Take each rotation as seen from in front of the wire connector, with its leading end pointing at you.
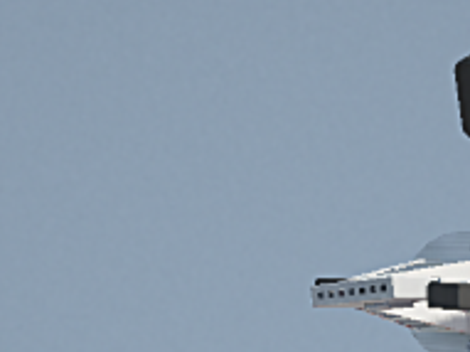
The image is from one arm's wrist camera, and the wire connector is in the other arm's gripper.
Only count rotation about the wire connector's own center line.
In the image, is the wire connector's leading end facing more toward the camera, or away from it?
Toward
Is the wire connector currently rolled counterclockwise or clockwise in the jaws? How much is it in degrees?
Counterclockwise, 8°
